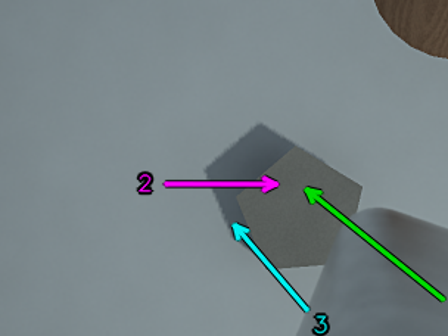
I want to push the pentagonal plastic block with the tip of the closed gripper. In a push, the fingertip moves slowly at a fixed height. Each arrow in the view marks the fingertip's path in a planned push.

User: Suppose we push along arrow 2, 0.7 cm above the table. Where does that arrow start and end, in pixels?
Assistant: From (166, 184) to (275, 184)

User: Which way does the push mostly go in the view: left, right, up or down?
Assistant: right

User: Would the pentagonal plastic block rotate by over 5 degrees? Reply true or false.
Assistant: true
